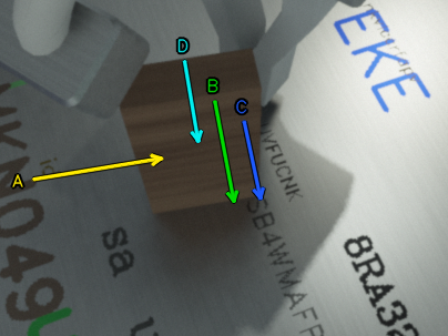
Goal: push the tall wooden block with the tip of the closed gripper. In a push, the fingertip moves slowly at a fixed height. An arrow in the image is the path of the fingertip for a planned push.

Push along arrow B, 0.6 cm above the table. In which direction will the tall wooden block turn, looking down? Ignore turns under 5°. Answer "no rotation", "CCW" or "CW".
CW
